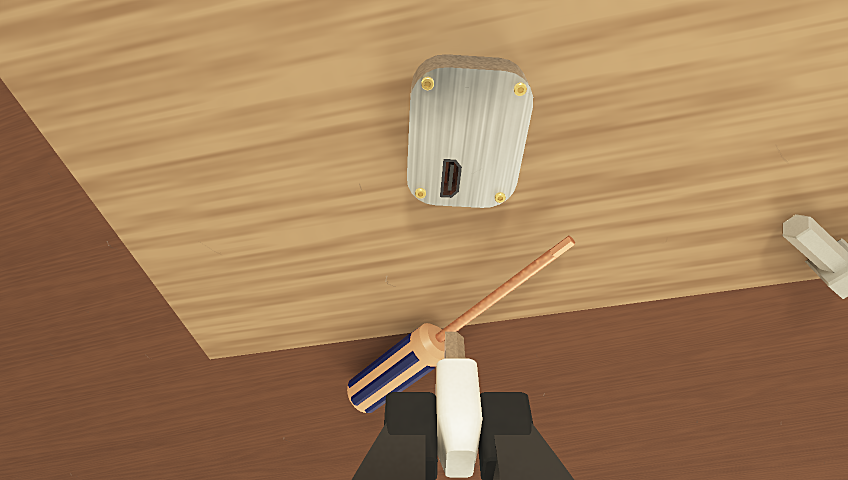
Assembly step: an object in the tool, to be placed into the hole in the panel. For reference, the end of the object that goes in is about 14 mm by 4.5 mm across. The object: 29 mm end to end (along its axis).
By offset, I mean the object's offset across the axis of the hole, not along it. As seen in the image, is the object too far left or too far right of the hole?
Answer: Too far left
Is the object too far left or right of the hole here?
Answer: left
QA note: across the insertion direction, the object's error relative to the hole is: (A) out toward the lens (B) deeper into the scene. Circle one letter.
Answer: B
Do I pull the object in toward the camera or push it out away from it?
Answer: Pull it in toward the camera, 1.0 mm.
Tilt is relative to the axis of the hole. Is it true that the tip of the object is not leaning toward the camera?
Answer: No
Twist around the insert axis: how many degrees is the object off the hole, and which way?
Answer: 3°, counterclockwise
